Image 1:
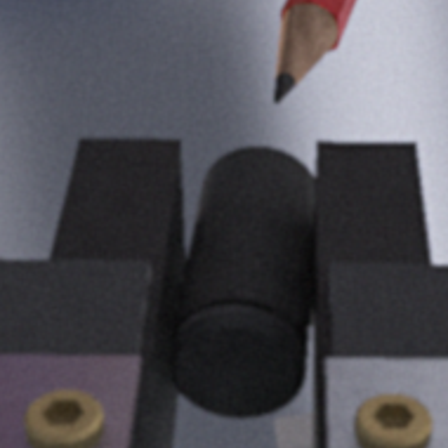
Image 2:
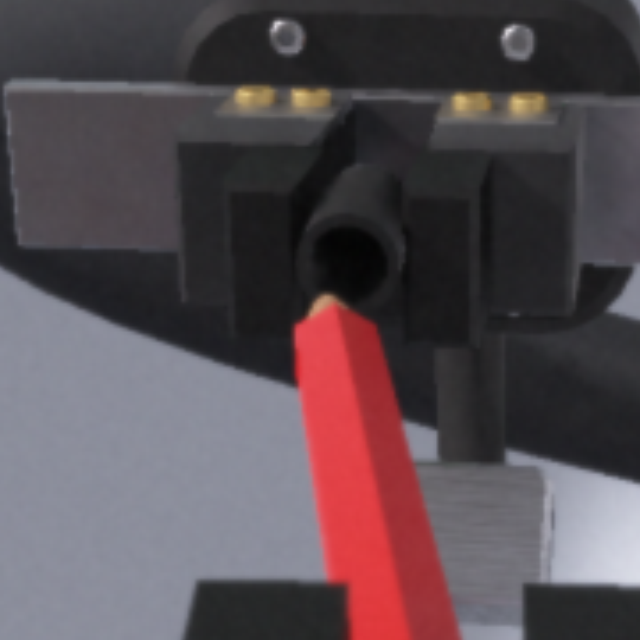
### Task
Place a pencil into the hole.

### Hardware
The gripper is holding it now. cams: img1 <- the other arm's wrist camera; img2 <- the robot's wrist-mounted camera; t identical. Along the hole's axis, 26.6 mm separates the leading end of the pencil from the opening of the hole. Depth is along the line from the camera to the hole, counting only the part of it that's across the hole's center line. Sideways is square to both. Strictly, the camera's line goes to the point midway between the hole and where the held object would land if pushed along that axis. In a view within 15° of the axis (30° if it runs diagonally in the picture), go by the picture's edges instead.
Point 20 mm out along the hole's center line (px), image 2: (331, 310)
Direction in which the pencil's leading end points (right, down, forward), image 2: [-0.13, -0.44, 0.89]
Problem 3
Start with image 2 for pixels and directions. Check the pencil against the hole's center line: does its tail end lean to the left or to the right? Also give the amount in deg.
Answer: Right, 8°
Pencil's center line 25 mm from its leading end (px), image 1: (316, 12)
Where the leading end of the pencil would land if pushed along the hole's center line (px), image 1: (260, 223)
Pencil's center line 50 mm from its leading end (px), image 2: (356, 448)
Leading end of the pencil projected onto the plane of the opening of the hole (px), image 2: (347, 236)
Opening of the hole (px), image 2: (347, 265)
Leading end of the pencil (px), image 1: (276, 100)
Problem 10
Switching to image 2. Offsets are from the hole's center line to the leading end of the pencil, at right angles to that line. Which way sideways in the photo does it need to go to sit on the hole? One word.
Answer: right
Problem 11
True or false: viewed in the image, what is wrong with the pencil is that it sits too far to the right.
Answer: False
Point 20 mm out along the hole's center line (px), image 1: (273, 102)
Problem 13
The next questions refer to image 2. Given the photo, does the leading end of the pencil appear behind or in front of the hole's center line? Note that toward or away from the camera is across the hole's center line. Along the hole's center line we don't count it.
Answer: In front
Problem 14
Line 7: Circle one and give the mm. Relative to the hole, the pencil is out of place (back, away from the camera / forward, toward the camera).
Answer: Forward, toward the camera, 3.3 mm
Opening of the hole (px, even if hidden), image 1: (260, 196)
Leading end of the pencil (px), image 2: (324, 295)
